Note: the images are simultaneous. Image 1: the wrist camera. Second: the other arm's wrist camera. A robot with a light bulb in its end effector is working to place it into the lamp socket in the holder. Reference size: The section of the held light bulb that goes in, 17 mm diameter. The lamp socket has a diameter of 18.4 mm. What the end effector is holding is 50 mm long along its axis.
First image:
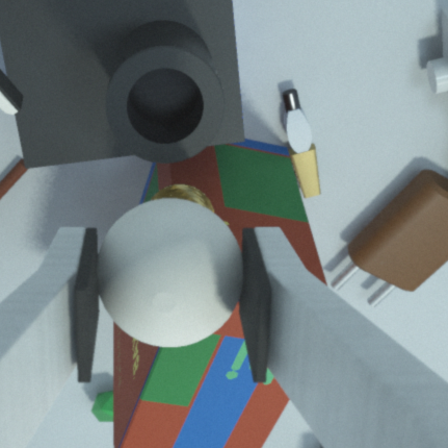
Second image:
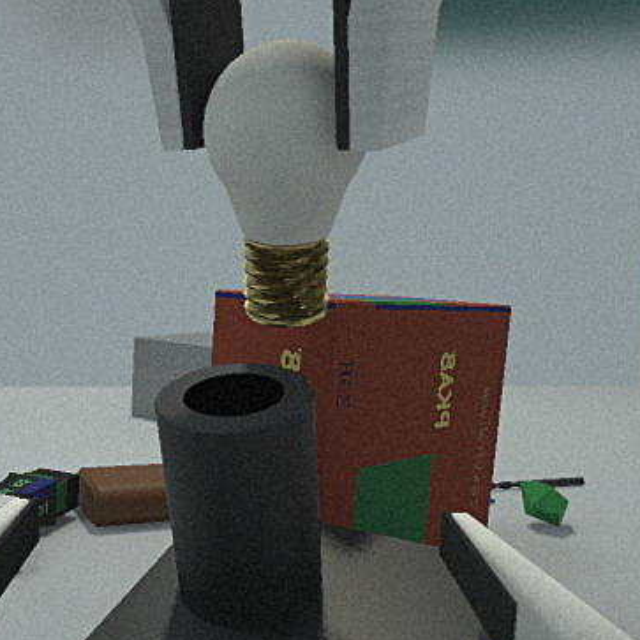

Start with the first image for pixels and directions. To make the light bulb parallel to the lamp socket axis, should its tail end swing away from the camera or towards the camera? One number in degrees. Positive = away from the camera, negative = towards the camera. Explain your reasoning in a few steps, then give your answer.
If it were straight, the light bulb would be seen about 22° from end-on
It's seen about 19° from end-on
Its tail end leans 22 - 19 = 3° towards the camera, so its leading end points away from the camera
Answer: 3

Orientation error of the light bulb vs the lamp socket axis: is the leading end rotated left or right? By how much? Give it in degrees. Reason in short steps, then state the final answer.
Leading end at (180, 216)
50 mm back along its center line: (164, 302)
If it were straight, that would be at (188, 315)
The difference has a component of 23.5 px left
At about 5.41 px/mm, that's 23.5 / 5.41 = 4.3 mm
Its tail end leans asin(4.3 / 50) = 5° that way, so its leading end points right
Answer: Right, 5°

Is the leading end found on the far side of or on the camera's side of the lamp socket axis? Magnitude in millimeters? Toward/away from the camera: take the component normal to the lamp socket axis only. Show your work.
The first image: leading end at (180, 216), lamp socket at (165, 106)
The second image: leading end at (286, 311), lamp socket at (233, 393)
Let g be the gap along the axis, d the offset away from the first image's camera, and s the offset to the right in the first image
s ≈ 1.6 mm
In the first image it looks 26.3 mm out along the axis: 0.24 g + 0.97 d - 0.02 s = 26.3
In the second image it looks 15.6 mm out along the axis: 0.91 g + 0.36 d + 0.22 s = 15.6
Solving: g = 6.7 mm, d = 25.5 mm
Answer: Far side, 25.5 mm

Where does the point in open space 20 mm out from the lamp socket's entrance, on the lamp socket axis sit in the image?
(166, 129)

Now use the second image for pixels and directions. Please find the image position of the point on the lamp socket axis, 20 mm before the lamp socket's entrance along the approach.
(224, 286)

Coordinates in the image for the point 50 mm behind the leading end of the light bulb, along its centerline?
(285, 43)

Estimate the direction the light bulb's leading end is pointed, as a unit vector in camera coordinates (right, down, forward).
[0.04, 0.87, 0.49]

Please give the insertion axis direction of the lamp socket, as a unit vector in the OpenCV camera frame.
[0.08, 0.91, 0.40]

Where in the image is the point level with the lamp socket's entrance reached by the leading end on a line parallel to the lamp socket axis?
(288, 342)

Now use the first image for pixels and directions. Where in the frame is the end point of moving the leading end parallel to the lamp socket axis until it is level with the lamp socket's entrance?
(179, 206)

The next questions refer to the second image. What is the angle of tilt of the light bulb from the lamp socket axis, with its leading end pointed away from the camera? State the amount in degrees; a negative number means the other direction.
5

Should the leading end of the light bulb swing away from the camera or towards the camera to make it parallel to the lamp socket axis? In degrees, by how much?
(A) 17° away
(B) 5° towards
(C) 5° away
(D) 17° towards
B

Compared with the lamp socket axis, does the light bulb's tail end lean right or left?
Right

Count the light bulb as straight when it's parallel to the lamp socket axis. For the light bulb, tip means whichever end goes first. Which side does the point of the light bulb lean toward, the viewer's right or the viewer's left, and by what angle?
The viewer's left, 3°
